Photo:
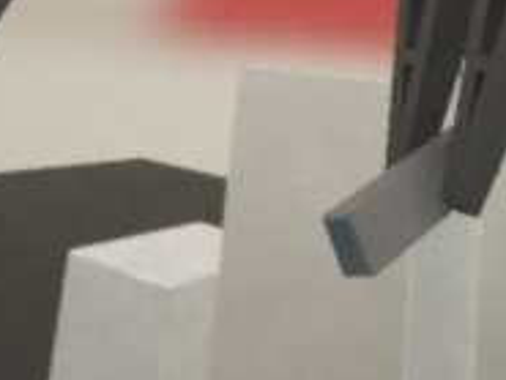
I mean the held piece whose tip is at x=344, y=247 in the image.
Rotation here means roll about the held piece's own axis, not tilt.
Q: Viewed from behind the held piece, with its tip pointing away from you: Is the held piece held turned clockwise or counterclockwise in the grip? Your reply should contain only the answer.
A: Clockwise
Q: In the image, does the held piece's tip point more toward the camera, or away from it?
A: Toward
